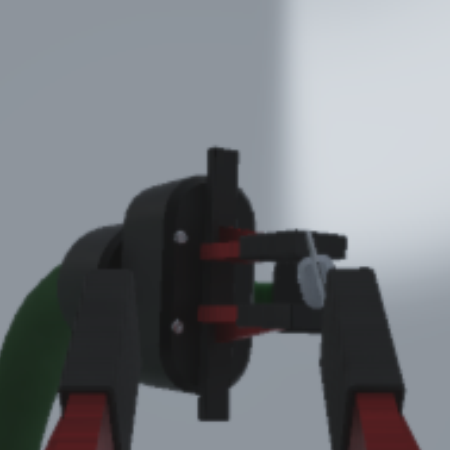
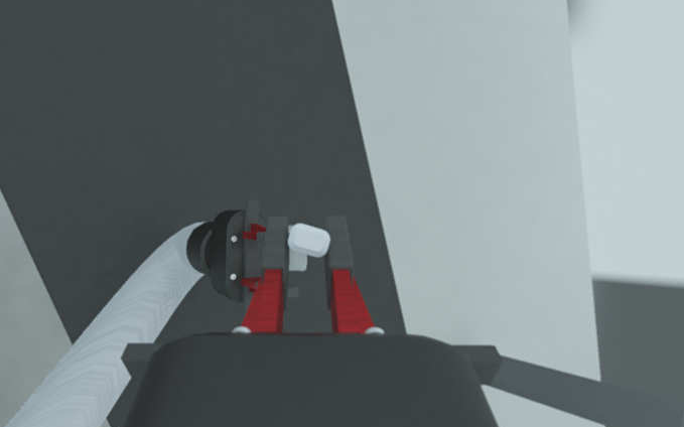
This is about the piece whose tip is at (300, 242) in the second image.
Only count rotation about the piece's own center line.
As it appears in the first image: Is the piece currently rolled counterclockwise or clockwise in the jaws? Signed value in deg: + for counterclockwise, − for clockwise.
17
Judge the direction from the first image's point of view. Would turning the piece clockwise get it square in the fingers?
yes
